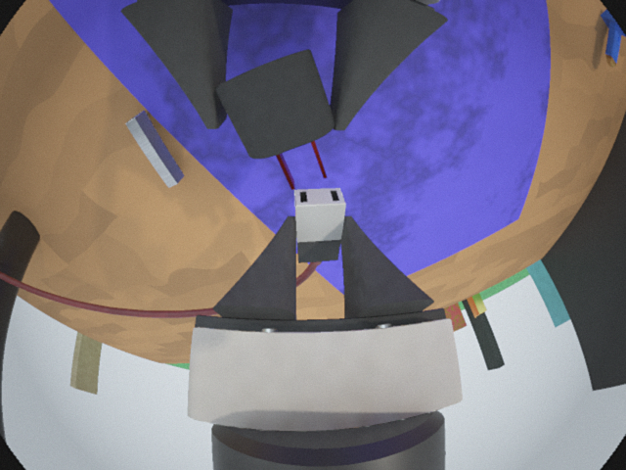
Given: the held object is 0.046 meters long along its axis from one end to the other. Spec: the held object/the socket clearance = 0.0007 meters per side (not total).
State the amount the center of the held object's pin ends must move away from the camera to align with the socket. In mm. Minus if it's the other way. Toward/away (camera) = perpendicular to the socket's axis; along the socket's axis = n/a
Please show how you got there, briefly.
Leading end at [308, 180], socket at [319, 196]
Gap along the axis ≈ 7.6 mm
Pushed straight in, it lands at [308, 196]
Its miss has a component of 0.7 px towards the camera
Scale that way ≈ 1.4 px/mm
Offset = 0.7 / 1.4 = 0.5 mm
Answer: 0.5
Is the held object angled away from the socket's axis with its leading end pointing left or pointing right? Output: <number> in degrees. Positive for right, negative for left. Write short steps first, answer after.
Leading end at [308, 180]
30 mm back along its center line: [279, 108]
If it were straight, that would be at [309, 102]
The difference has a component of 29.8 px left
At about 3.09 px/mm, that's 29.8 / 3.09 = 9.6 mm
Its tail end leans asin(9.6 / 30) = 19° that way, so its leading end points right
Answer: 19
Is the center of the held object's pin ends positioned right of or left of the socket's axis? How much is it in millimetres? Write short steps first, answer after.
Leading end at [308, 180], socket at [319, 196]
Gap along the axis ≈ 7.6 mm
Pushed straight in, it lands at [308, 196]
Its miss has a component of 10.6 px left
Scale that way ≈ 2.48 px/mm
Offset = 10.6 / 2.48 = 4.3 mm
Answer: left, 4.3 mm
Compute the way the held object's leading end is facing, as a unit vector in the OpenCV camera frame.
[0.31, 0.67, 0.68]
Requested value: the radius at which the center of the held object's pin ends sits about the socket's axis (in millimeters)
4.3 mm
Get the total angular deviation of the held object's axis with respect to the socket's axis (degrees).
19 degrees
